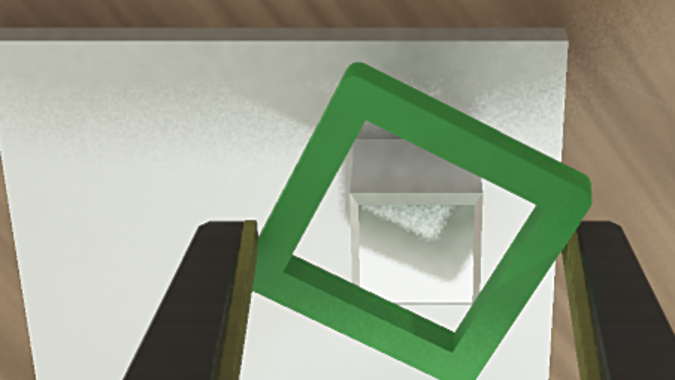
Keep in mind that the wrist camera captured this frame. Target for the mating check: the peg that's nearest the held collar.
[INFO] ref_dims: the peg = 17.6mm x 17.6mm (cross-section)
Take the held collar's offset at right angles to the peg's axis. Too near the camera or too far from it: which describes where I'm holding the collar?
Too near the camera.
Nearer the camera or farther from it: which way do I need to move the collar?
Farther from it.
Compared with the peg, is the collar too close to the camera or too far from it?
Too close
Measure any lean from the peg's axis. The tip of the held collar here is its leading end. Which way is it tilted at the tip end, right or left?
right
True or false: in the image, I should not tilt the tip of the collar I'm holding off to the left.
False
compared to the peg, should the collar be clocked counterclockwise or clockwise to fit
counterclockwise
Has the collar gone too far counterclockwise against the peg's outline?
No
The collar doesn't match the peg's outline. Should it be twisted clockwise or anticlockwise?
anticlockwise
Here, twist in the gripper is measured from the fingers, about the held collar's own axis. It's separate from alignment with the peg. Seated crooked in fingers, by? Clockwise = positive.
+27°
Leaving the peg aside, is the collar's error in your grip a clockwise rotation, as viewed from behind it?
Yes
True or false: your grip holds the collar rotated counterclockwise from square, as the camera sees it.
False
